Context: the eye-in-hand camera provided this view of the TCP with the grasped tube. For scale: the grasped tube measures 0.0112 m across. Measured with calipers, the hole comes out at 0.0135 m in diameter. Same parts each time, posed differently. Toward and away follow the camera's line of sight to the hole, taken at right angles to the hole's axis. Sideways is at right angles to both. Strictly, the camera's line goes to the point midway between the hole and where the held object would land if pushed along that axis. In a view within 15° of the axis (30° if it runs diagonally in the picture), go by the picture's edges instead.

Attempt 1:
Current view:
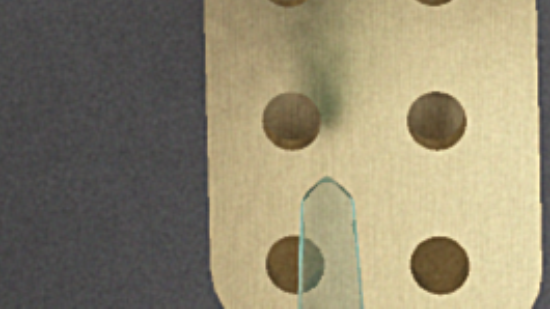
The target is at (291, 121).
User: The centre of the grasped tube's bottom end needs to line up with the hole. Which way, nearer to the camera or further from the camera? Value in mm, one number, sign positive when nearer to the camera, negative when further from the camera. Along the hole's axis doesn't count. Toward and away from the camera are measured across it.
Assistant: 6.9

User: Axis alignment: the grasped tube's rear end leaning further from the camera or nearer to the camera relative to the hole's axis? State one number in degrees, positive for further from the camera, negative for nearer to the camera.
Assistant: -0.3
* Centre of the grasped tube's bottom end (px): (326, 182)

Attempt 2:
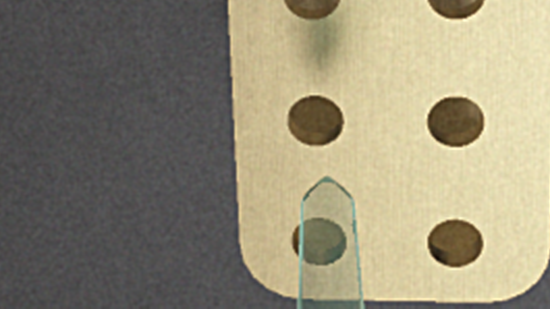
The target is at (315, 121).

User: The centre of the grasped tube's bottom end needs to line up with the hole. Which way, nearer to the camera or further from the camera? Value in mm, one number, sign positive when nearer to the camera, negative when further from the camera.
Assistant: 0.7

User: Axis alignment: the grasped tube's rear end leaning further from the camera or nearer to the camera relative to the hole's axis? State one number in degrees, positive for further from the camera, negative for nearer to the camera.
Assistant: -10.4
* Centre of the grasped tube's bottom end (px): (326, 182)

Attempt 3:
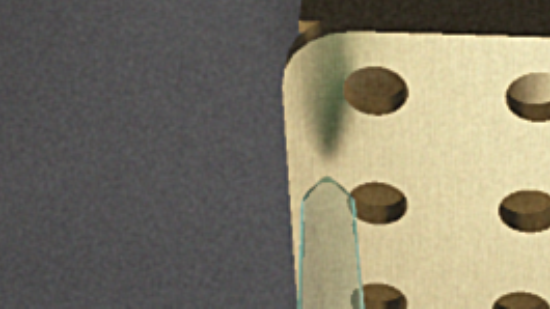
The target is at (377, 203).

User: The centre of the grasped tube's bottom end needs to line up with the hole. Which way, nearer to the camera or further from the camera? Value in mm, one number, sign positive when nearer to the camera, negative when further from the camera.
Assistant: -8.8

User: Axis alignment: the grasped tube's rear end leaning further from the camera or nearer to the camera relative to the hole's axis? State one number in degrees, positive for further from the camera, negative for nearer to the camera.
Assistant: -22.2
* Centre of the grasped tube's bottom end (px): (326, 182)

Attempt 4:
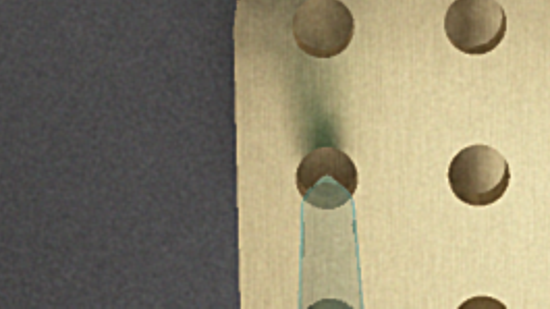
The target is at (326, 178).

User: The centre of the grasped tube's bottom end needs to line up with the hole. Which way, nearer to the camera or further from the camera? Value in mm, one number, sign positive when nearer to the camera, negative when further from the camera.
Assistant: 0.0

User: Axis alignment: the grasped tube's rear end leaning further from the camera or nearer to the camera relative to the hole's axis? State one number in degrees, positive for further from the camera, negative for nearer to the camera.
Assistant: 0.0
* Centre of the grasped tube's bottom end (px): (326, 182)

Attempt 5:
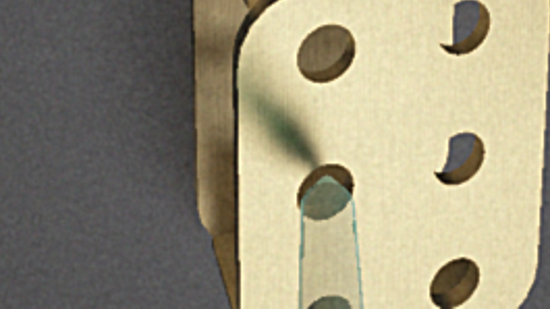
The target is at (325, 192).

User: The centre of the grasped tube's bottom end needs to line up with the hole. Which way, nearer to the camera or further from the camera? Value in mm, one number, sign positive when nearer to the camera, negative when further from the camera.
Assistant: -4.2

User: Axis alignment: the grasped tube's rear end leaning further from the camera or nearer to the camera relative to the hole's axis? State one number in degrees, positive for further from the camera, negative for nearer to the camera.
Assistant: -16.6
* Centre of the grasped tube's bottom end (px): (326, 182)

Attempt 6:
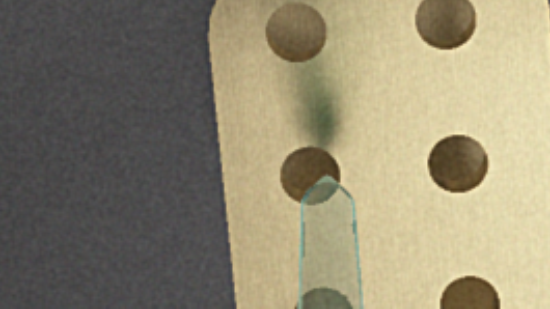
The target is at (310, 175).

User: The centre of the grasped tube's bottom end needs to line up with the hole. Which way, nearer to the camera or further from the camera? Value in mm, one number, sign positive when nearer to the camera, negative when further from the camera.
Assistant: -2.5

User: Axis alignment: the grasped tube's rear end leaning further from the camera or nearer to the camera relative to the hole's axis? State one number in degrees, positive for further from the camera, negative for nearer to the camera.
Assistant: -3.4
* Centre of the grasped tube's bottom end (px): (326, 182)

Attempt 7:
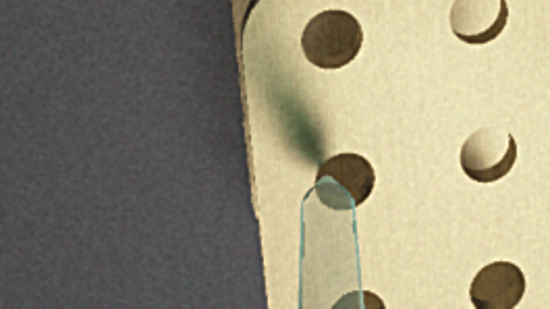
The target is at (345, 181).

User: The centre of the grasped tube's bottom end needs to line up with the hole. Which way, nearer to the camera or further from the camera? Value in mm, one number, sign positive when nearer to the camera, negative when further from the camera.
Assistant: -3.0

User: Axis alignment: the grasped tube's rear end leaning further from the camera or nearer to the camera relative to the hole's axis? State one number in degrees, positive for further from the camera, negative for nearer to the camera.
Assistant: -7.7
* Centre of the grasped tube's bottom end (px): (326, 182)

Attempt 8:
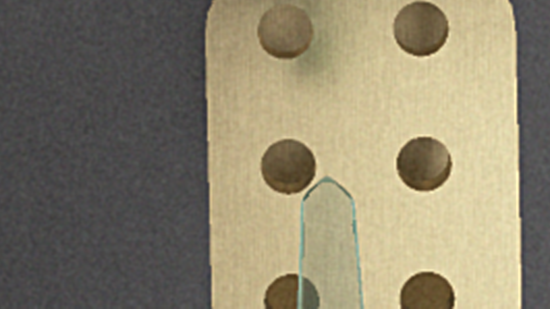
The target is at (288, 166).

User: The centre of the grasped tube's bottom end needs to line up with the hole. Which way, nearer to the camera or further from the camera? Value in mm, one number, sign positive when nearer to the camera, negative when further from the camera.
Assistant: -9.6

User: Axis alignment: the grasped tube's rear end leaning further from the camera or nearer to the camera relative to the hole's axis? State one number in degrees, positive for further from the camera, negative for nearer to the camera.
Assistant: 0.0
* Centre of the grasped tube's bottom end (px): (326, 182)
